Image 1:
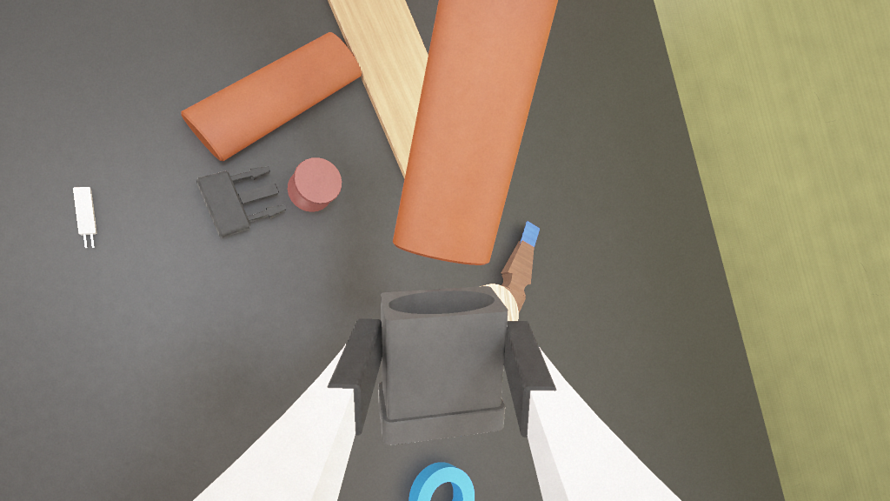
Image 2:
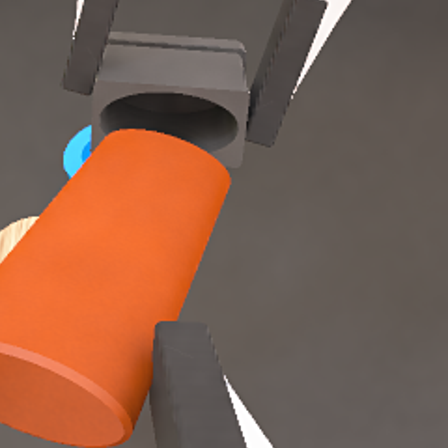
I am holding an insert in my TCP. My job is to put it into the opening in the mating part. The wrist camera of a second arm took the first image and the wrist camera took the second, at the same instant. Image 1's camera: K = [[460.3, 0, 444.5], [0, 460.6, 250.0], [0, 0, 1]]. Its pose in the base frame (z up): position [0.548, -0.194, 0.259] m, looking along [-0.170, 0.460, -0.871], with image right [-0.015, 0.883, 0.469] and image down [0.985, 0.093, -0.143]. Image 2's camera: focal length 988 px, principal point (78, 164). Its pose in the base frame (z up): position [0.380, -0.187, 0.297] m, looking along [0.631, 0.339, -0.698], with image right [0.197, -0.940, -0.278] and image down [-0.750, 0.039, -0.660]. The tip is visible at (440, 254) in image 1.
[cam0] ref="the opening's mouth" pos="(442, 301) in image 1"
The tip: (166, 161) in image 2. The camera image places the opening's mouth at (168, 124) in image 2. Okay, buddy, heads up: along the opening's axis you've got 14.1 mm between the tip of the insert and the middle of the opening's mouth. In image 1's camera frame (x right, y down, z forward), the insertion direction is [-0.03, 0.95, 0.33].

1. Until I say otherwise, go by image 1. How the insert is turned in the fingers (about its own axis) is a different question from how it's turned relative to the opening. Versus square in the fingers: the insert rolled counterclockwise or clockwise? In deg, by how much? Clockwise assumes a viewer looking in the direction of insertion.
11° clockwise
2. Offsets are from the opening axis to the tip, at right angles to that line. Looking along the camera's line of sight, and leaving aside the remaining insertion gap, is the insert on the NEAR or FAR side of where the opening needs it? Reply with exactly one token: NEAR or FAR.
FAR
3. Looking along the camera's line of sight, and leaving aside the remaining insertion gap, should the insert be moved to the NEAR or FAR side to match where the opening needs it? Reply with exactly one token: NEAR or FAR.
NEAR
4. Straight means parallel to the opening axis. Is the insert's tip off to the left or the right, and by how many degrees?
The left, 11°
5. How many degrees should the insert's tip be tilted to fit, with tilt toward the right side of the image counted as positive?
11°
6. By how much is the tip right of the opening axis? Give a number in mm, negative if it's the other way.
-1
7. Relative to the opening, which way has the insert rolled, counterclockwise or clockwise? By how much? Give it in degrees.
11° clockwise
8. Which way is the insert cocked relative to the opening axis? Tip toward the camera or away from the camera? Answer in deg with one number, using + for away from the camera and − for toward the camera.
-1
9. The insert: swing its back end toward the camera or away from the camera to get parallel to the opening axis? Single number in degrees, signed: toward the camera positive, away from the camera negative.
1
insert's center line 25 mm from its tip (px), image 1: (459, 174)
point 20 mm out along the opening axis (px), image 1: (444, 239)
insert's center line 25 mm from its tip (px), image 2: (142, 201)
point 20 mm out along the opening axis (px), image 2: (167, 154)
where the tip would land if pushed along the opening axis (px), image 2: (167, 140)
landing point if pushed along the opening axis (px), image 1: (439, 296)
